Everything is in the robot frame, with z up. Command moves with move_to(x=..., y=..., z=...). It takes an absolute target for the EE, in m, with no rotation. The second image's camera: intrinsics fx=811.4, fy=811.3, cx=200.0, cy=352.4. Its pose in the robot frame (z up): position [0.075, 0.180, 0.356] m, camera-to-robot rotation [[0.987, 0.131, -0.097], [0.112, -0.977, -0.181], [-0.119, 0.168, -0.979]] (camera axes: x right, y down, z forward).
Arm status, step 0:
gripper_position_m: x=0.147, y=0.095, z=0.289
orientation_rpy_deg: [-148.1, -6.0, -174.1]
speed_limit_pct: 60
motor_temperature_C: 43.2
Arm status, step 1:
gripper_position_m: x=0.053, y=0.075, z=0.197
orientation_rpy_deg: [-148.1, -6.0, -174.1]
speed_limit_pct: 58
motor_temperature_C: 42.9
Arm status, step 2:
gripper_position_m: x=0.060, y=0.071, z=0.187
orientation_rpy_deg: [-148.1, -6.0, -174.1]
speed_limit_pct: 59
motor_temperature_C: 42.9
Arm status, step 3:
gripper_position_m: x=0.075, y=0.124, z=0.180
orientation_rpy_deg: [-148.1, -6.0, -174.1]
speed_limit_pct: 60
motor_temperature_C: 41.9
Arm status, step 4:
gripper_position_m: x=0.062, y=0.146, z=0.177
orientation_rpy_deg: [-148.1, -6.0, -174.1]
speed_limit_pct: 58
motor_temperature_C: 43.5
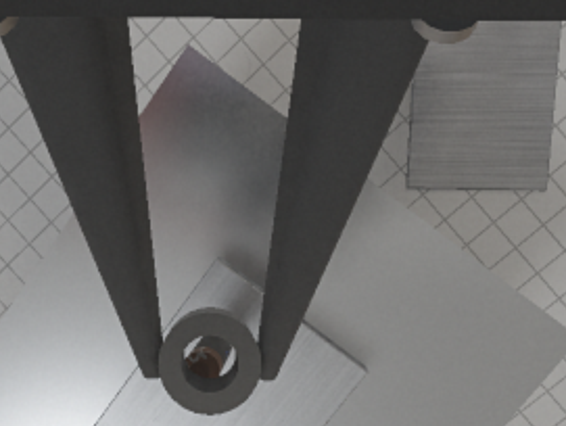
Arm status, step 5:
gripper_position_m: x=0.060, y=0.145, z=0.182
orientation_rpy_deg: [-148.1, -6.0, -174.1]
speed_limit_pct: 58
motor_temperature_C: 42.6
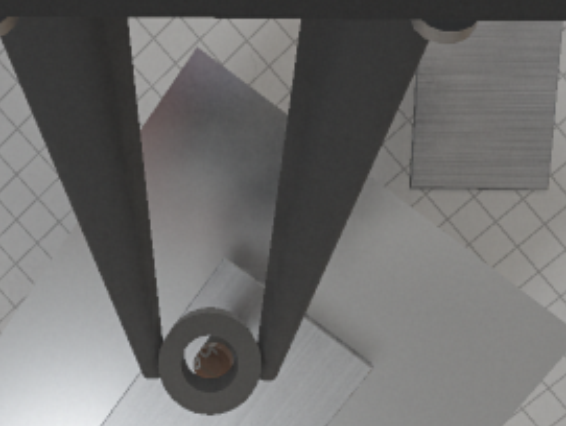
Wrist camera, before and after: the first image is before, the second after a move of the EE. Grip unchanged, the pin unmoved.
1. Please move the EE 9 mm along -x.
move_to(x=0.051, y=0.145, z=0.182)
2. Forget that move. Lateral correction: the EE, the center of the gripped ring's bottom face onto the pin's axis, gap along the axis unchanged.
move_to(x=0.060, y=0.140, z=0.182)
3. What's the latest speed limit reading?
58%
